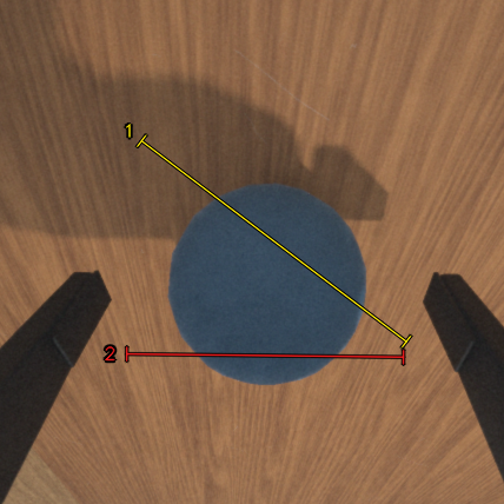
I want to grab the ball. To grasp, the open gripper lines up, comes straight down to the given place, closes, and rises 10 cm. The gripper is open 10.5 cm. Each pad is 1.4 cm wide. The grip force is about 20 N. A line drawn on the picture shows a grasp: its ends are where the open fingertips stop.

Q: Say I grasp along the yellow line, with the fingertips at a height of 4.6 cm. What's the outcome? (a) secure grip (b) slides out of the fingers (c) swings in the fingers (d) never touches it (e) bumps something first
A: b
